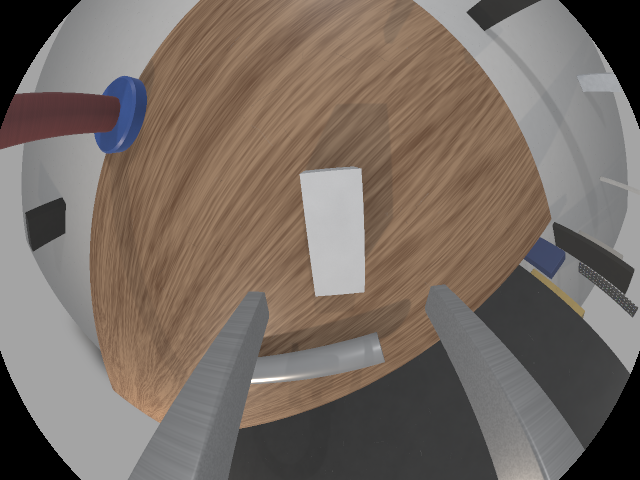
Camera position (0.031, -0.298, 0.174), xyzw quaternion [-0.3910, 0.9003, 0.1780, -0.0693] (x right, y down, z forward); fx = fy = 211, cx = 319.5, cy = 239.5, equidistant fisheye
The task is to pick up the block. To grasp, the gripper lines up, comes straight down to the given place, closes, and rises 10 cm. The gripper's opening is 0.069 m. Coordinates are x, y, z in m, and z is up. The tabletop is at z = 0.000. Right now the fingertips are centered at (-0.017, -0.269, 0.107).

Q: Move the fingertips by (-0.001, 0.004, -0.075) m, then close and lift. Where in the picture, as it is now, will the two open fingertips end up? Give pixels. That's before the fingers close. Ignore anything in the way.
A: (288, 241) and (381, 239)

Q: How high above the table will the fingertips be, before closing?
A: 0.032 m

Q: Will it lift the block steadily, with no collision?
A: Yes.

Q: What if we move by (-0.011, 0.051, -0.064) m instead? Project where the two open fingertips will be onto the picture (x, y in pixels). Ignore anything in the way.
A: (255, 292) and (343, 292)

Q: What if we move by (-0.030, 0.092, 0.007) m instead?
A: (221, 393) and (320, 404)

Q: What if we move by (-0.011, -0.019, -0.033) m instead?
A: (319, 258) and (438, 254)

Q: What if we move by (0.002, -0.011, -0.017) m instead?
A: (287, 266) and (429, 261)
